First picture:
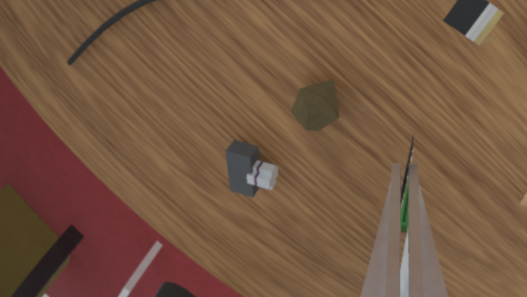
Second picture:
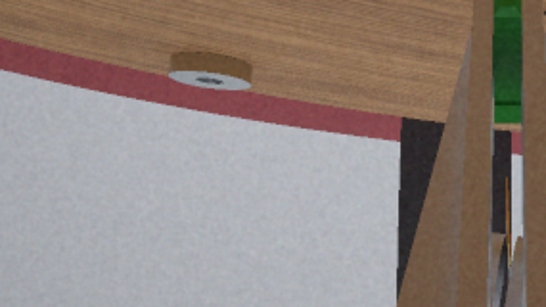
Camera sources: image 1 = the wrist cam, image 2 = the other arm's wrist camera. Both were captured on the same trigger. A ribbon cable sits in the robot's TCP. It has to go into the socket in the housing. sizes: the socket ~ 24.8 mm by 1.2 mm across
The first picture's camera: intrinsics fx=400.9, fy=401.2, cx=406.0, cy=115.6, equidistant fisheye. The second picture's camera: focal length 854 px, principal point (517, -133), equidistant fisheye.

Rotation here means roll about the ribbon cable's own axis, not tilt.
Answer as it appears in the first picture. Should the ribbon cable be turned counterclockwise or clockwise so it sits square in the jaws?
counterclockwise
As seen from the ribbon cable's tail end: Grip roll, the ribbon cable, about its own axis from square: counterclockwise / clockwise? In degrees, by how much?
11° clockwise
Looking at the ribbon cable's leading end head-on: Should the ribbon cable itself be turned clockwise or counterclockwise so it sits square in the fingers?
clockwise
